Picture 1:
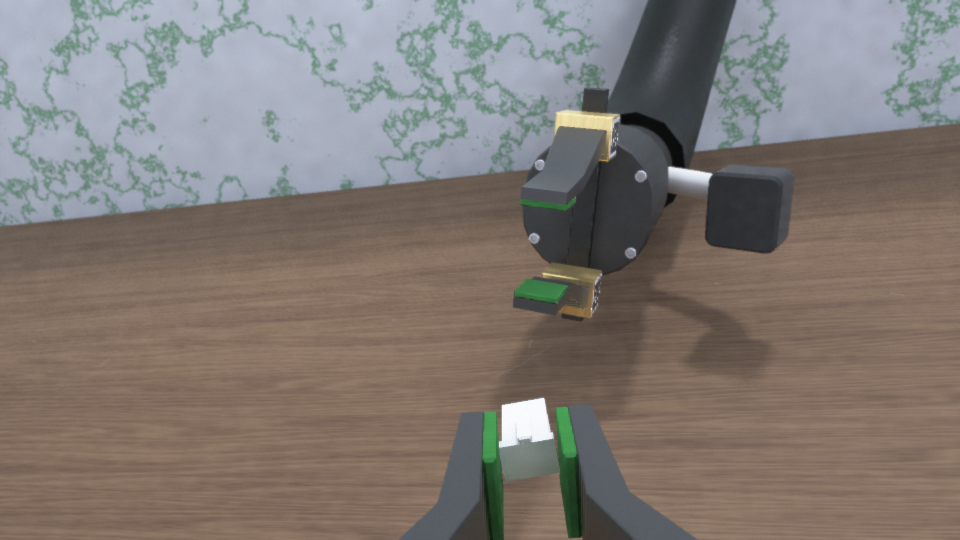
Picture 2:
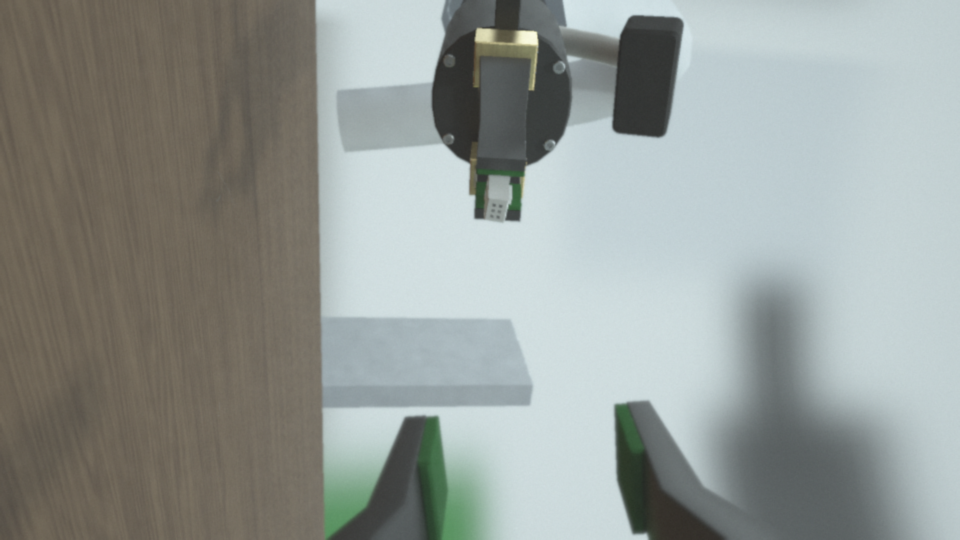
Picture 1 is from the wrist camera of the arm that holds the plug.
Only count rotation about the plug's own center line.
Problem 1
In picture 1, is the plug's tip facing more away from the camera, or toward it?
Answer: Away
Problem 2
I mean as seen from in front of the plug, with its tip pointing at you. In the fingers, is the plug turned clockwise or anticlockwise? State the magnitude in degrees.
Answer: Clockwise, 7°
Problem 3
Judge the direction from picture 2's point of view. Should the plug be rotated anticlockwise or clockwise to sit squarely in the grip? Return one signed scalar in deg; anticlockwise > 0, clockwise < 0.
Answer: +7
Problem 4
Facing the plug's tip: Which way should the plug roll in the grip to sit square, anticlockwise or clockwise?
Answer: Anticlockwise
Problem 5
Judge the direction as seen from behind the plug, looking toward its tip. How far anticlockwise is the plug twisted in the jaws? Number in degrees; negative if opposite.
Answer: +7
